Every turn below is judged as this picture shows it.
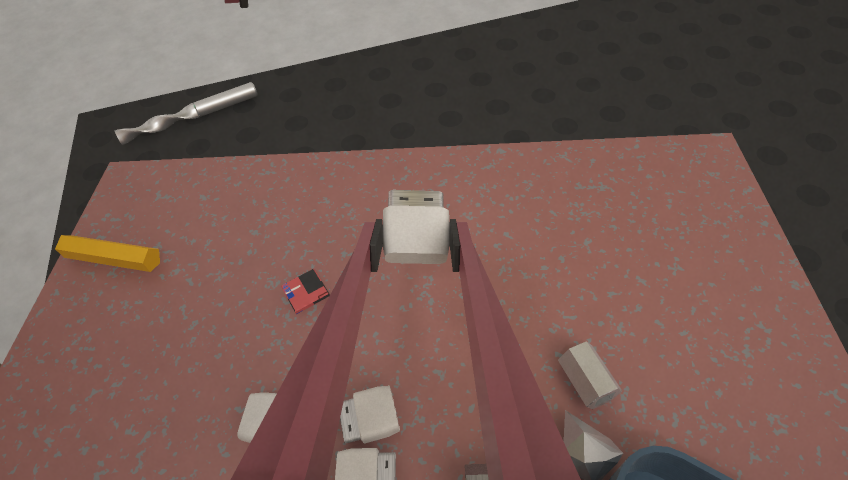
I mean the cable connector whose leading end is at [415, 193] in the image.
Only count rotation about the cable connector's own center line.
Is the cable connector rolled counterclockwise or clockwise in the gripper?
Clockwise
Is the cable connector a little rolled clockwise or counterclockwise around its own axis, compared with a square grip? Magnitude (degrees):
Clockwise, 4.5°
